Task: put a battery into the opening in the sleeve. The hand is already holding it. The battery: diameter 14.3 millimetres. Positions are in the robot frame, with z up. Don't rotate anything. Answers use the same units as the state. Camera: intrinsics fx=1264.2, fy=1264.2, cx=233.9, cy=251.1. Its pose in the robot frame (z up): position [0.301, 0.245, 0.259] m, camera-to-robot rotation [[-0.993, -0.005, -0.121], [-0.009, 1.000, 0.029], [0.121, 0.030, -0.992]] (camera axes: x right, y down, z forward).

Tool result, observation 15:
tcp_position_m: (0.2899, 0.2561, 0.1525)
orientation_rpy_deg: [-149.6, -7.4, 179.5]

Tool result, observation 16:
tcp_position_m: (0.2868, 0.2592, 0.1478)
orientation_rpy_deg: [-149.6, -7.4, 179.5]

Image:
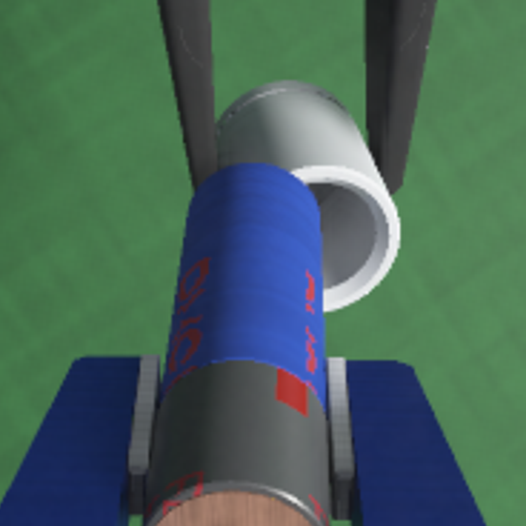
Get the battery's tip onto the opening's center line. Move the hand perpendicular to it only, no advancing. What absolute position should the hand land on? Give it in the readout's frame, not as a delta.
(0.2776, 0.2663, 0.1436)
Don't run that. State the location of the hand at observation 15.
(0.2899, 0.2561, 0.1525)
